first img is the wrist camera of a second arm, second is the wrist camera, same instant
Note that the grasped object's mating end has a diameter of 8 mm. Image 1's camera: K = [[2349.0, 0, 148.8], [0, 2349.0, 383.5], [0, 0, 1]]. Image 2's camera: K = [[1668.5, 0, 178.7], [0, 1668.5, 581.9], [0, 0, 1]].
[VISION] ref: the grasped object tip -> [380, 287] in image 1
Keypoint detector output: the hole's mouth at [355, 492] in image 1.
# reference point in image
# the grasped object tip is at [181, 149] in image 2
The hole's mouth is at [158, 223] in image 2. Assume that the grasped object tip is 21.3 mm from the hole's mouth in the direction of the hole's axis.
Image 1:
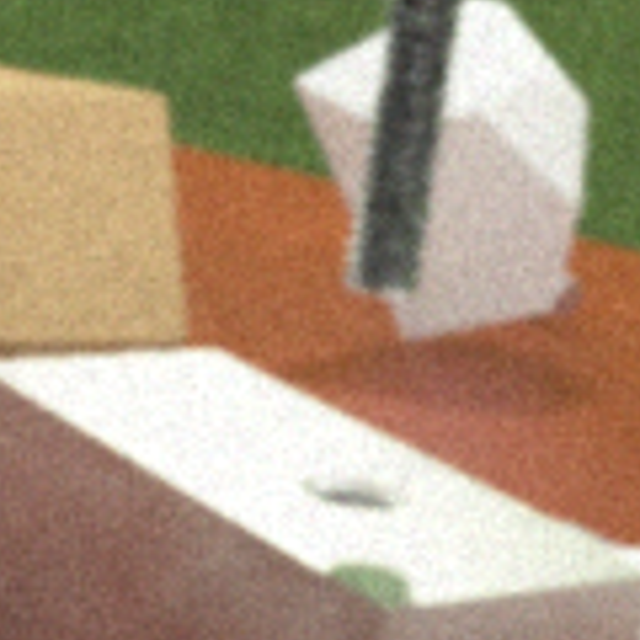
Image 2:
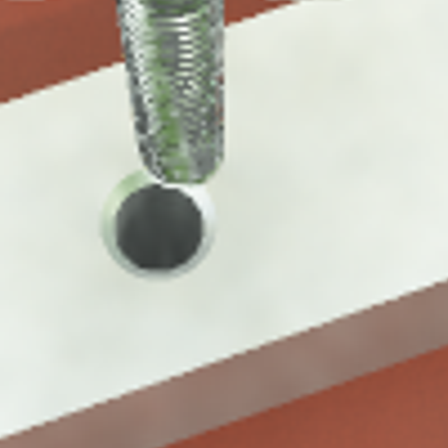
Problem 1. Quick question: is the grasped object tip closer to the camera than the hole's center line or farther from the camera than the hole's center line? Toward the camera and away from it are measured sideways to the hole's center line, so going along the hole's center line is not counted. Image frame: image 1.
Farther
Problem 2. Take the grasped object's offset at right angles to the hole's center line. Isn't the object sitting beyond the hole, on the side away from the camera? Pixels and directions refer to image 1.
Yes
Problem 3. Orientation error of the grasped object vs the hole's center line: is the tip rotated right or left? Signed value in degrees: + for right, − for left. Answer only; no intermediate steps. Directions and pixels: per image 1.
-1
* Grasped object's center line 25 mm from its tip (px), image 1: [419, 44]
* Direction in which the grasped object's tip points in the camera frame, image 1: [-0.13, 0.95, 0.29]
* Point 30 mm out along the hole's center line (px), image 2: [154, 107]
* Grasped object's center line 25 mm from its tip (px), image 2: [172, 27]
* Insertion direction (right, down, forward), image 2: [0.00, 0.12, 0.99]
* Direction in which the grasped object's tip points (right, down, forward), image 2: [0.03, 0.11, 0.99]
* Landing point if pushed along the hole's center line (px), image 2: [180, 226]
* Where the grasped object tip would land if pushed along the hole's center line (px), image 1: [352, 485]
